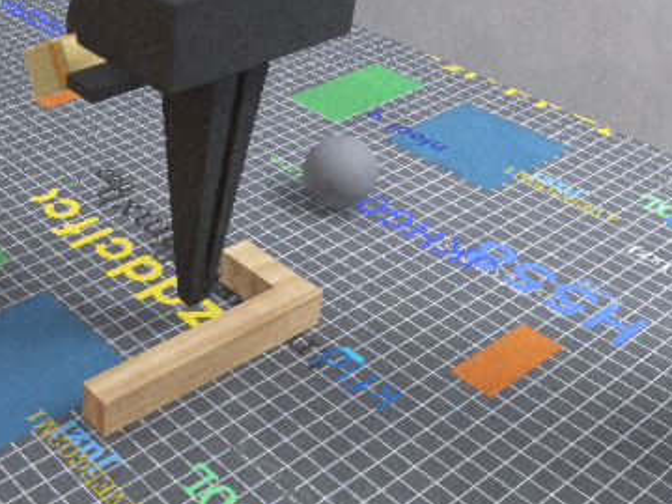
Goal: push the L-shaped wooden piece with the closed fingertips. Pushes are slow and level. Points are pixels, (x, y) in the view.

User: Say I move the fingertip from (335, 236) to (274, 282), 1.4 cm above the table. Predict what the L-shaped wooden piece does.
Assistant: It slides along with almost no turn.
